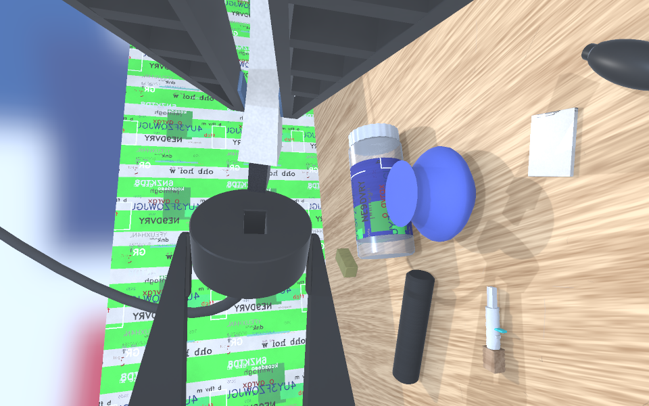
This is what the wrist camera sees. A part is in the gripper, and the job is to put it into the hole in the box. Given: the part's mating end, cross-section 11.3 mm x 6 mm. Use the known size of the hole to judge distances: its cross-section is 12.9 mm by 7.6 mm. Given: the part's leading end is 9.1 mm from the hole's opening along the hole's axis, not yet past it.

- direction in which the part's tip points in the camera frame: [-0.16, 0.85, 0.50]
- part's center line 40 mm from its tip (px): [267, 65]
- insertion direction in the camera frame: [-0.14, 0.82, 0.55]

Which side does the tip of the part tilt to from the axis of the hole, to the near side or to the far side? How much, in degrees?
near side, 3°

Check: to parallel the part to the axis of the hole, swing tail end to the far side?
no
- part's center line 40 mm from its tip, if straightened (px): [264, 66]

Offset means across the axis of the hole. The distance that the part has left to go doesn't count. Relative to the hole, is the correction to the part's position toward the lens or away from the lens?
Toward the lens

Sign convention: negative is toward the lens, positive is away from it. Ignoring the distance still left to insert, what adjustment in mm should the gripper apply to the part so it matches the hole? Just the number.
-9.0
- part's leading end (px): [258, 184]
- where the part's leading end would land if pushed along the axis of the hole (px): [257, 206]
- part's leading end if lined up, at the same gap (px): [256, 199]
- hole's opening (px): [255, 221]

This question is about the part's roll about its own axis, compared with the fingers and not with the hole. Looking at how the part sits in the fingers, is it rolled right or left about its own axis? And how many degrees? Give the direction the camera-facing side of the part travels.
0°

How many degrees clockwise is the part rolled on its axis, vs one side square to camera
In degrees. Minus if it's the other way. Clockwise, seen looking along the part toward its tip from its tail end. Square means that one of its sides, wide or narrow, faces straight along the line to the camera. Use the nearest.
6
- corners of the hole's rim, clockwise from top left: [244, 209], [266, 210], [266, 233], [243, 232]
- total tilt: 3°
